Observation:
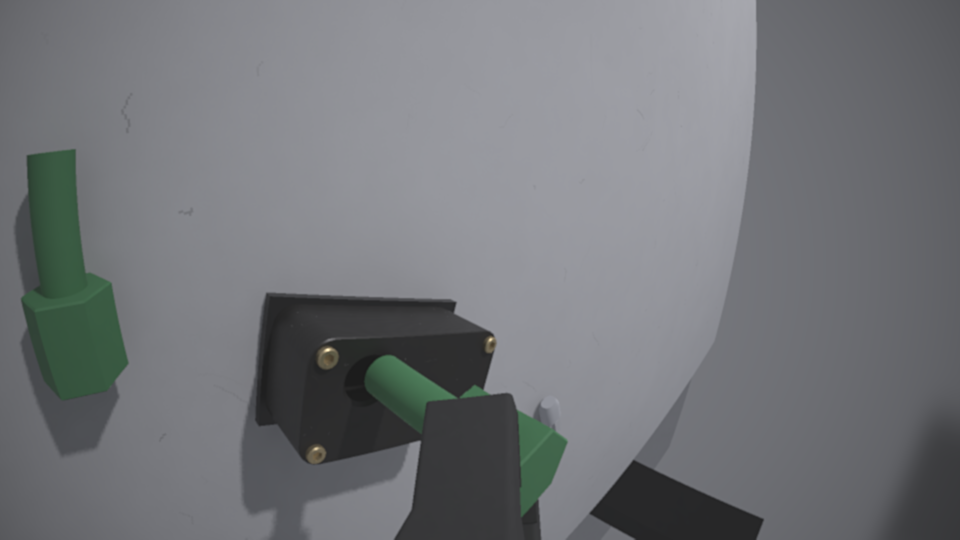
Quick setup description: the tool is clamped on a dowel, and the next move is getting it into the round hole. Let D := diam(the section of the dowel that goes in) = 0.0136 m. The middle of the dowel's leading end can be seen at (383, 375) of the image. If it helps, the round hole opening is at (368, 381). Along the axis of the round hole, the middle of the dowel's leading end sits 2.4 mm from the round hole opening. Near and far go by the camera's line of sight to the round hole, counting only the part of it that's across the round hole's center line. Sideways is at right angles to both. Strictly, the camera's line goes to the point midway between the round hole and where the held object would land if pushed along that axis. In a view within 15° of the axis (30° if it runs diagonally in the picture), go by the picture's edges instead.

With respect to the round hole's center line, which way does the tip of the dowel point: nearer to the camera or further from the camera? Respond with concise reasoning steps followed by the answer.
Tip at (383, 375)
50 mm back along its center line: (511, 464)
If it were straight, that would be at (507, 465)
The difference has a component of 3.2 px further from the camera
At about 1.75 px/mm, that's 3.2 / 1.75 = 1.8 mm
Its rear end leans asin(1.8 / 50) = 2° that way, so its tip points nearer to the camera
Final answer: nearer
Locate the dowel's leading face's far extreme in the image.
(394, 384)
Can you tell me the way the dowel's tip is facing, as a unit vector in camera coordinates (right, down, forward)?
[-0.75, -0.27, 0.61]
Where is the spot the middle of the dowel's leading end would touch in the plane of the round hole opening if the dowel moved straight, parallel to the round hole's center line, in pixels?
(378, 372)
